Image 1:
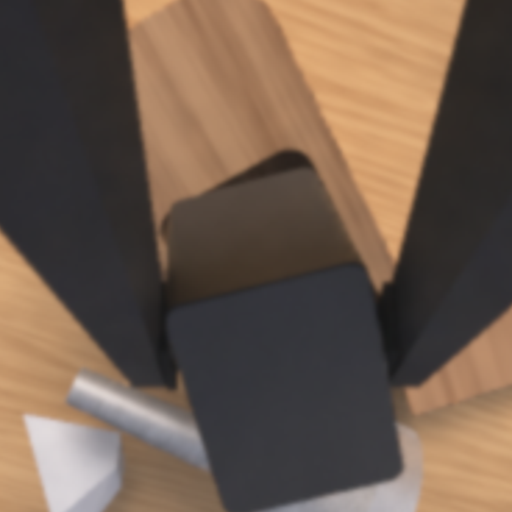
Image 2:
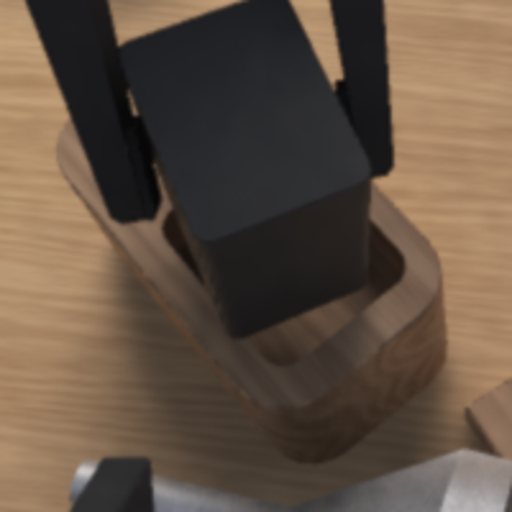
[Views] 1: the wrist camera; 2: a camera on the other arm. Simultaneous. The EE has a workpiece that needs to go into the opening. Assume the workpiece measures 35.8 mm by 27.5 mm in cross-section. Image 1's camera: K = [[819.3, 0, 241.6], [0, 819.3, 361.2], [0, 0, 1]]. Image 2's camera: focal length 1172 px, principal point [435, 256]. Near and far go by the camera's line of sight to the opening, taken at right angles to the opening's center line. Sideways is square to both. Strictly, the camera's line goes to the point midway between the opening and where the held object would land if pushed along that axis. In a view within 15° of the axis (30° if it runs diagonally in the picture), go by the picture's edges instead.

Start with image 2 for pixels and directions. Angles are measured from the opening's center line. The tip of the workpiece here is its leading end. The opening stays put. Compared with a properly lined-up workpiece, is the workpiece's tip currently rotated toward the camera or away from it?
The tip is rotated 5° away from the camera.

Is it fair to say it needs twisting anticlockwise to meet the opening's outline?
Yes

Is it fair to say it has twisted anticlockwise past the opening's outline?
No

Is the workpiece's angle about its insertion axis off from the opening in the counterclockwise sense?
No.

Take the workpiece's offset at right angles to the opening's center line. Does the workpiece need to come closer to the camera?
Yes.

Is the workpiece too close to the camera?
No.

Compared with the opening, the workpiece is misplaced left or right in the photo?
Left

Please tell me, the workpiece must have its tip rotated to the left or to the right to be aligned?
To the right.

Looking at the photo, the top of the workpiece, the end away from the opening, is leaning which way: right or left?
right

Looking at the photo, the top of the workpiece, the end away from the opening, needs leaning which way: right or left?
left

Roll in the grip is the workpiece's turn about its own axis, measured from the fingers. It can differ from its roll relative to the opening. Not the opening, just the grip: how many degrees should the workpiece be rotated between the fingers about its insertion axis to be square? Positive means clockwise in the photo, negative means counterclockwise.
14°

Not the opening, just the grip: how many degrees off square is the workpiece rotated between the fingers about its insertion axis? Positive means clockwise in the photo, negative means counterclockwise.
-14°
